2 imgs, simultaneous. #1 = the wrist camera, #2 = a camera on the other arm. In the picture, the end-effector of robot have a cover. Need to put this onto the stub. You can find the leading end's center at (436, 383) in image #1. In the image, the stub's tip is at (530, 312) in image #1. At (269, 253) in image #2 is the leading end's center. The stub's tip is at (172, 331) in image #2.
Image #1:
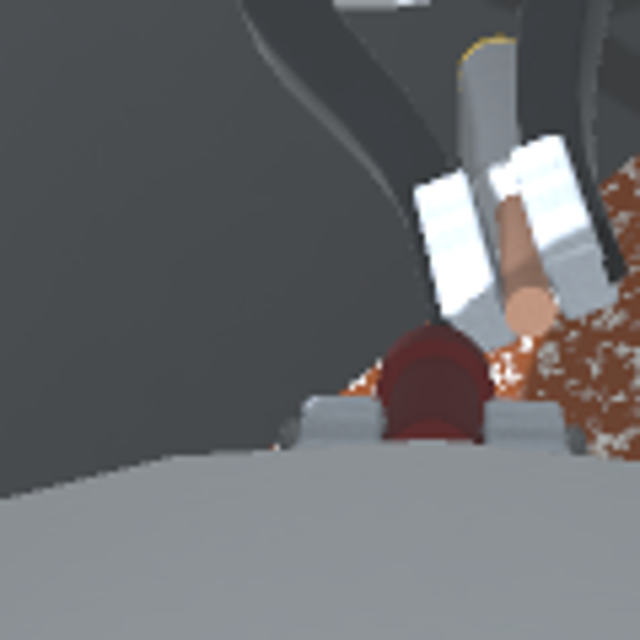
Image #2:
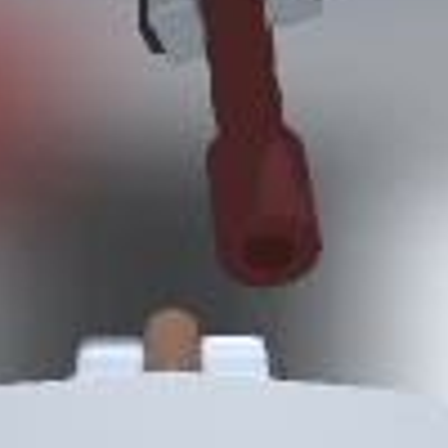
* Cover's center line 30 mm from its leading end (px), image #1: (434, 425)
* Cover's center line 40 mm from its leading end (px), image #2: (233, 11)
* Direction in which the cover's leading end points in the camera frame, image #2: [0.07, 0.55, -0.83]
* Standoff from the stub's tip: 12.4 mm
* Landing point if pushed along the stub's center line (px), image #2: (275, 328)
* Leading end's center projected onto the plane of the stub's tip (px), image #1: (436, 345)
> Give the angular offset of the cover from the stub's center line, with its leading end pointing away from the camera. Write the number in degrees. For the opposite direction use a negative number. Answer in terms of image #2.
11
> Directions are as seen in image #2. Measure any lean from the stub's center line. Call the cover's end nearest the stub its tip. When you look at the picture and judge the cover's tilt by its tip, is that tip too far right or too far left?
The tip is too far right.
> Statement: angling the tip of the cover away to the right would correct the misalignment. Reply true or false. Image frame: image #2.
false
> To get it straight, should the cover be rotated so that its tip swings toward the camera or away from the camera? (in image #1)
Toward the camera
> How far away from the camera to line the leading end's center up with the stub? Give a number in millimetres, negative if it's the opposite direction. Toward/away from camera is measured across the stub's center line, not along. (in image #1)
-2.9
